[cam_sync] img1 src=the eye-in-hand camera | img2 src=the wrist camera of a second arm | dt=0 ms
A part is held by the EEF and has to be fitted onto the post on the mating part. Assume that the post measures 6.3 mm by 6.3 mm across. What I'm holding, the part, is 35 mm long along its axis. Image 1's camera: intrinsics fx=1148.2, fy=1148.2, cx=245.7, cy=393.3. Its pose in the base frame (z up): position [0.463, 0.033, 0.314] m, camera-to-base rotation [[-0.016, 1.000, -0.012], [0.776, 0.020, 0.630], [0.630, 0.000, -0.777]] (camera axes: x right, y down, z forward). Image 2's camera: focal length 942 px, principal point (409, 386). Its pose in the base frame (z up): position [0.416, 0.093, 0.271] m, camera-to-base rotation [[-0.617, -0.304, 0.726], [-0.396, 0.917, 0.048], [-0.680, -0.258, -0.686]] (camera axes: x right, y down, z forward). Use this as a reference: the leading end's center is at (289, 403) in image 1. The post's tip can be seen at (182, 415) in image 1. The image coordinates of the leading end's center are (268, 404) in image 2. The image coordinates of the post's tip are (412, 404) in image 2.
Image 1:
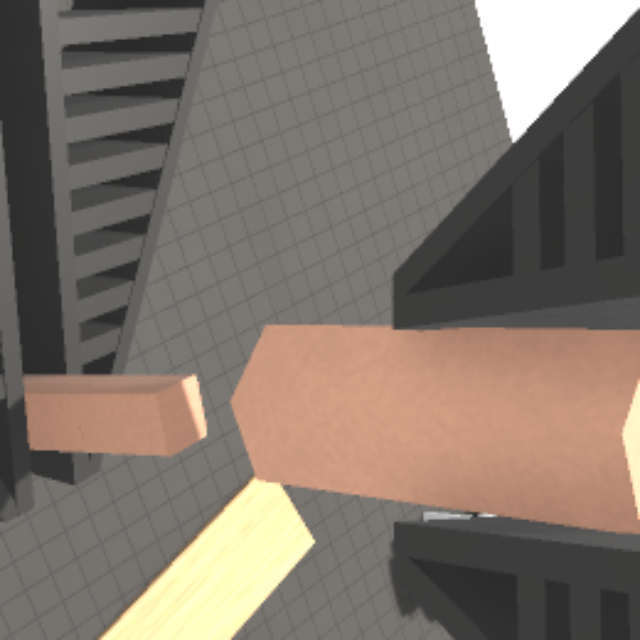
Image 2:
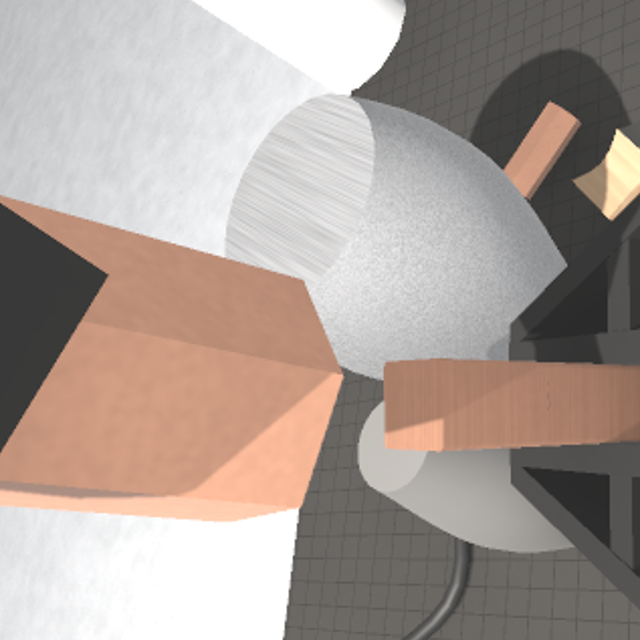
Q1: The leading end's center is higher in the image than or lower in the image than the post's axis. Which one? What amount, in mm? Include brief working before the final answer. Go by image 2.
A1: Leading end at (268, 404), post at (412, 404)
Gap along the axis ≈ 12.6 mm
Pushed straight on, it lands at (425, 403)
Its miss has a component of 1.7 px up in the image
Scale that way ≈ 14.34 px/mm
Offset = 1.7 / 14.34 = 0.1 mm
Final answer: 0.1 mm higher
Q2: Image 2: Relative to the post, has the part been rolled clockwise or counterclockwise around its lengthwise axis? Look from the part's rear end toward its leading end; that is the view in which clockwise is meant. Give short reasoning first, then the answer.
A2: Across its leading end, its midline runs from (234, 515) to (305, 288)
Matched to the post, that would run from (253, 525) to (283, 286)
So it's rolled about 19° clockwise
Final answer: Clockwise
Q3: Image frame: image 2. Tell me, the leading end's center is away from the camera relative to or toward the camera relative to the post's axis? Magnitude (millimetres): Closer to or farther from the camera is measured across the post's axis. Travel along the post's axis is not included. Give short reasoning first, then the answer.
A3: Image 2: leading end at (268, 404), post at (412, 404)
Image 1: leading end at (289, 403), post at (182, 415)
Let g be the gap along the axis, d the offset away from image 2's camera, and s the offset downward in image 2
s ≈ -0.1 mm
In image 2 it looks 8.7 mm out along the axis: 0.76 g + 0.65 d = 8.7
In image 1 it looks -1.3 mm across the axis (down is positive): 0.94 d - 0.33 s = -1.3
Solving: g = 12.7 mm, d = -1.4 mm
Final answer: 1.4 mm toward
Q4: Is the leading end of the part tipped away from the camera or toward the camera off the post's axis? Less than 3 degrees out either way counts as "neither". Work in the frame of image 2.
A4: neither
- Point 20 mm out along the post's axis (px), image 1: (364, 419)
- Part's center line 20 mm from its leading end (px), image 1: (482, 418)
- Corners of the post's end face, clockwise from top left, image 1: (155, 393), (195, 373), (207, 435), (168, 457)
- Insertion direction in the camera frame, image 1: [-0.81, -0.01, 0.58]
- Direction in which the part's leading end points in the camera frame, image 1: [-0.72, -0.05, 0.69]
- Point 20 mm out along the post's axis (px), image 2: (143, 407)
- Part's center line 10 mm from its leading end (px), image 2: (110, 376)
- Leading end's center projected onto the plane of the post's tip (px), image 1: (179, 401)
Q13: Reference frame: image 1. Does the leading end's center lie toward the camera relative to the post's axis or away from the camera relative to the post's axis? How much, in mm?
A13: 0.6 mm toward
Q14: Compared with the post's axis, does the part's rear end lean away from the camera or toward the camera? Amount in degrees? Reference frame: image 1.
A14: 8 degrees toward
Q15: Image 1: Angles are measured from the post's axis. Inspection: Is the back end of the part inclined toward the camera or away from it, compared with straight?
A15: The back end is inclined 8° toward the camera.
